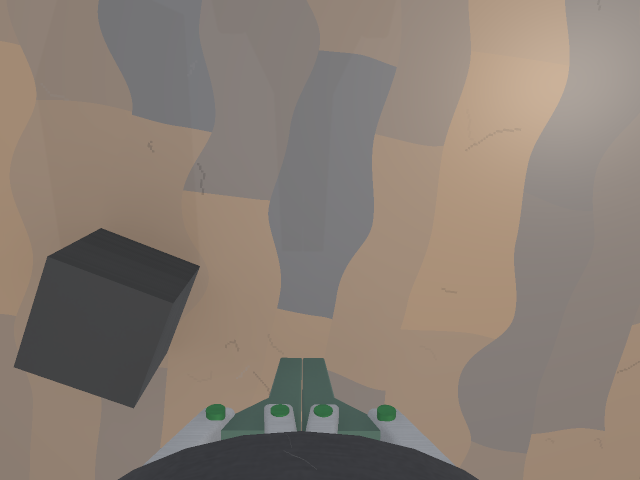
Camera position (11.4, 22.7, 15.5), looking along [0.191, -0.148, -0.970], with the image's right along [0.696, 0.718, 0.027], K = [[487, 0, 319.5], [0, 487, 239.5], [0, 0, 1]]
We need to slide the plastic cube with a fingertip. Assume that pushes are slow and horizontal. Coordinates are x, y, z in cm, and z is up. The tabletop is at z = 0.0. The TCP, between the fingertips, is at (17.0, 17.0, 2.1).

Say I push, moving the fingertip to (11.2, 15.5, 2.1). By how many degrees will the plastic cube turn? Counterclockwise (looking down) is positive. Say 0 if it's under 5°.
26

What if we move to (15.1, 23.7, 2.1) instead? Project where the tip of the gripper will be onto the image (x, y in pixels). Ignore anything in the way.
(425, 193)
